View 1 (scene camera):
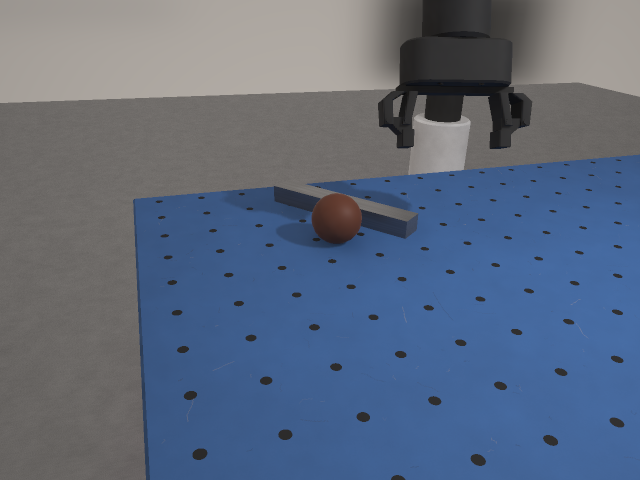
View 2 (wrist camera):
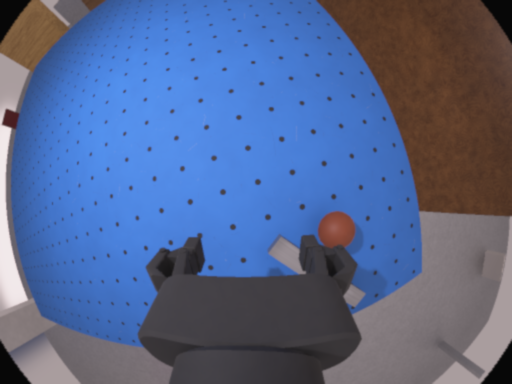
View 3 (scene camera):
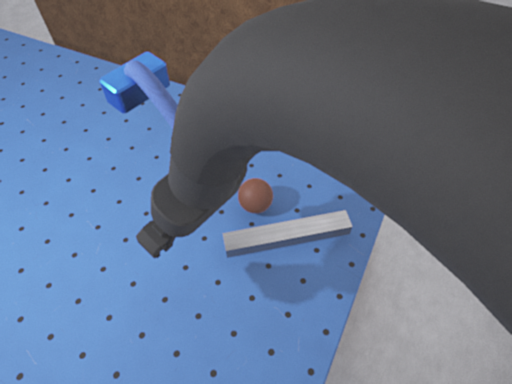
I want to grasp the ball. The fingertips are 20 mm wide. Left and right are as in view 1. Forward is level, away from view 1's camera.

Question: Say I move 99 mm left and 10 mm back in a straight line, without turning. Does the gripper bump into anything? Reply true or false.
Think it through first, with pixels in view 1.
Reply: Path of the gripper's tip: [452, 147] to [337, 148]
Height above the table: 89 mm to 89 mm
Nothing is in the way.
Answer: false
